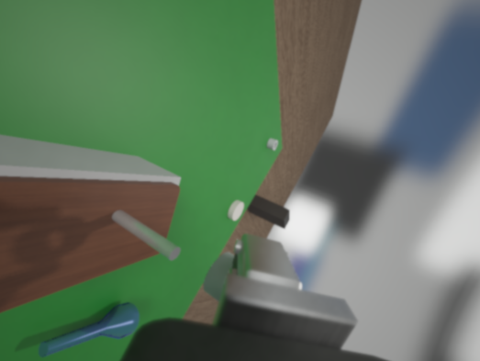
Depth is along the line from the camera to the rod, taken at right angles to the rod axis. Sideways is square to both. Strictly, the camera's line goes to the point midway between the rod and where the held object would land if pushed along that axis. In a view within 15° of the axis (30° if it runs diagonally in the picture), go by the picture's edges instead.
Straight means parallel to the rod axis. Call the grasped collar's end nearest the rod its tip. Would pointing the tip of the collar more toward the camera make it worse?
No
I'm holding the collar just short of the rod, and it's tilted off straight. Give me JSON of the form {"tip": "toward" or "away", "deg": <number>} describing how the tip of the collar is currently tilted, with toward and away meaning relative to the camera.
{"tip": "away", "deg": 3}
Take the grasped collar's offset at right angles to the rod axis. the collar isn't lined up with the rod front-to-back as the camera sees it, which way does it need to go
forward, toward the camera
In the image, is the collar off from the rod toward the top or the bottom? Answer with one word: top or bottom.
top
